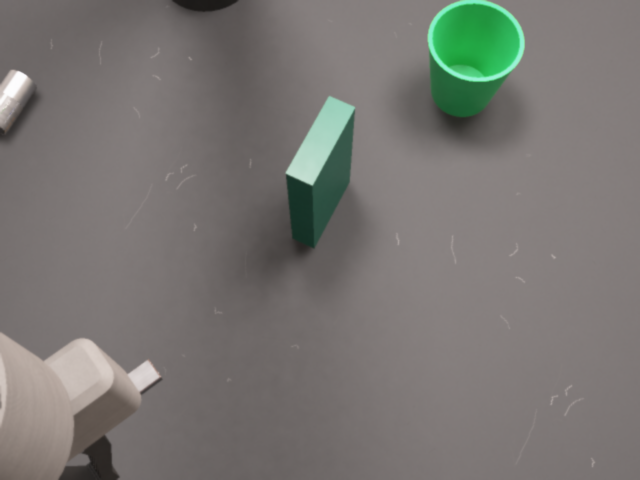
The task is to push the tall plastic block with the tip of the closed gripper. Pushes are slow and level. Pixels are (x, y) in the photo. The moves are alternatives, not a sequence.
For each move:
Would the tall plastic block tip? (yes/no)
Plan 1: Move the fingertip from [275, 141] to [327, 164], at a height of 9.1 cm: yes
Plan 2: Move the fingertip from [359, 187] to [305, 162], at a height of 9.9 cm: yes
